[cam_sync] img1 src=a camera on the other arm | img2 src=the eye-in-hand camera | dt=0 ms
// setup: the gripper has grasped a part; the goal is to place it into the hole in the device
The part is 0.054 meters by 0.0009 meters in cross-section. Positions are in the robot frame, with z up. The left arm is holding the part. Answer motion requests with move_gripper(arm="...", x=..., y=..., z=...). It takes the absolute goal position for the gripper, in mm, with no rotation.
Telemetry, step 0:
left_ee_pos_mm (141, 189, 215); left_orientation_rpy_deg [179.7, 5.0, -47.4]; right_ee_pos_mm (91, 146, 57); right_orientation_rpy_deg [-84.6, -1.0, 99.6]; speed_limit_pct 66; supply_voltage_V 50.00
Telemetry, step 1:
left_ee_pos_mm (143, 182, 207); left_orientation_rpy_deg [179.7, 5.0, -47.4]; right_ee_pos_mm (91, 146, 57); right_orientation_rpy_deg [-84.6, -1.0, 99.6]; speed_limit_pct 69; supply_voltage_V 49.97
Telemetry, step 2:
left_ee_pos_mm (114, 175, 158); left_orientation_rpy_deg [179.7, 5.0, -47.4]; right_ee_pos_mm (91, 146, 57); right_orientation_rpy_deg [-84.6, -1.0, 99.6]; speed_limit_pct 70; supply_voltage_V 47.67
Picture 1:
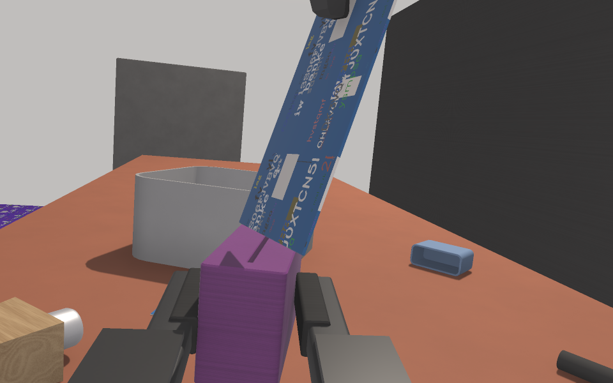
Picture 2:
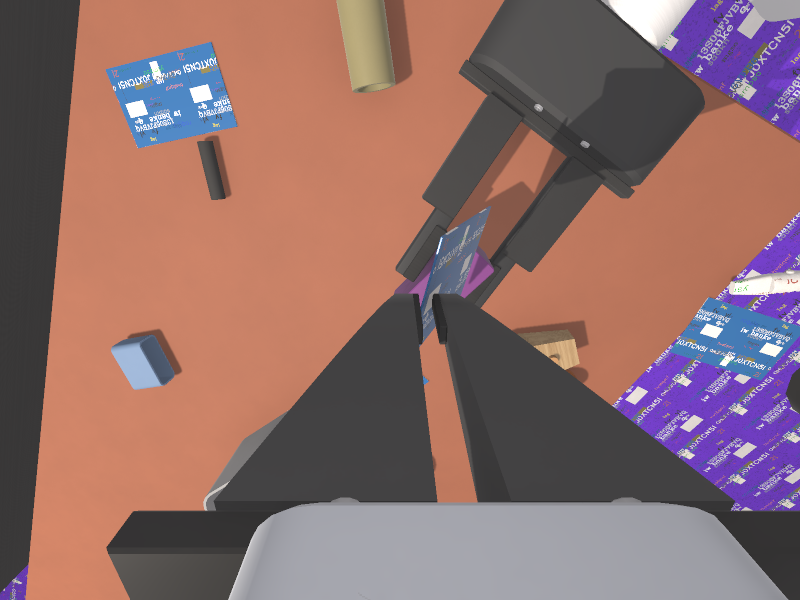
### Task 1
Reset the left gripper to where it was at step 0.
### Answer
move_gripper(arm="left", x=141, y=189, z=215)
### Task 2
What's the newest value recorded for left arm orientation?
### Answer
[179.7, 5.0, -47.4]
